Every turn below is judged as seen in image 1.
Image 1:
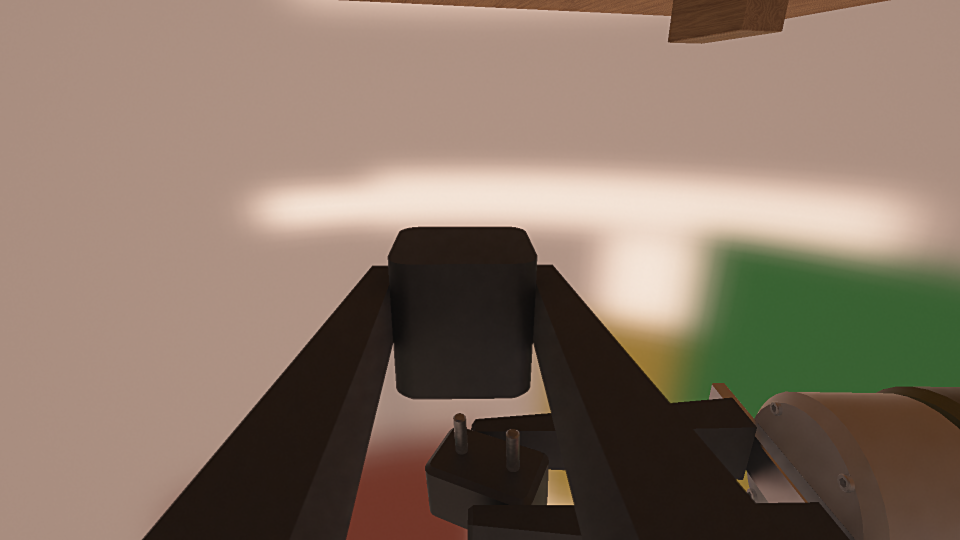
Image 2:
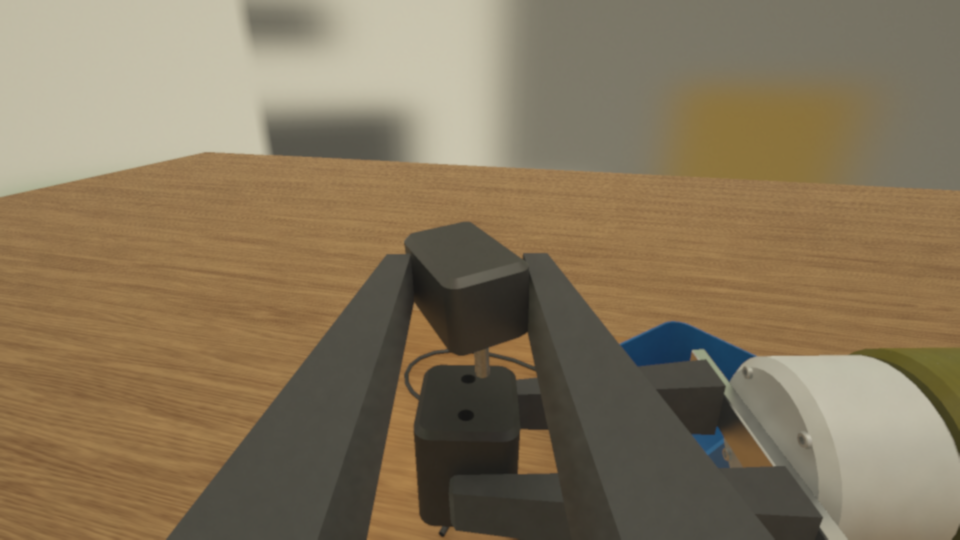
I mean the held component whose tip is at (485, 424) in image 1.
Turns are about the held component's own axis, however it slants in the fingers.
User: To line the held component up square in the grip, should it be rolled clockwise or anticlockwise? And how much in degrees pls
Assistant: Anticlockwise, 24°

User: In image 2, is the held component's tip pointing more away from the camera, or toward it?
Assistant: Away
